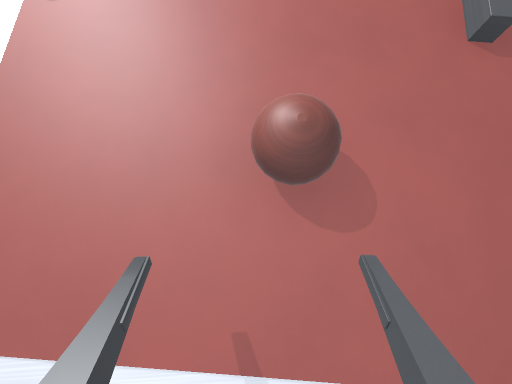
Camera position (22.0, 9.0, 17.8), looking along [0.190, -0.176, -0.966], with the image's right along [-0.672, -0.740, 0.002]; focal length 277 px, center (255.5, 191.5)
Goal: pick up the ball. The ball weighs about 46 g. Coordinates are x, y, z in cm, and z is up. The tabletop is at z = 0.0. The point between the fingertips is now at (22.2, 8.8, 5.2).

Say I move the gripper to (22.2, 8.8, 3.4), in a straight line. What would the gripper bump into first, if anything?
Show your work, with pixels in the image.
Path of the gripper's tip: (255, 259) to (255, 259)
Height above the table: 5.2 cm to 3.4 cm
Nothing is in the way.
Answer: Nothing

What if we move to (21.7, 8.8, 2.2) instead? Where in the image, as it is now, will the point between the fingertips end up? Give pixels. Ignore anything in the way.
(261, 267)

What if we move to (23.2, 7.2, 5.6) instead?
(267, 218)

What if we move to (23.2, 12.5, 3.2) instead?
(186, 296)
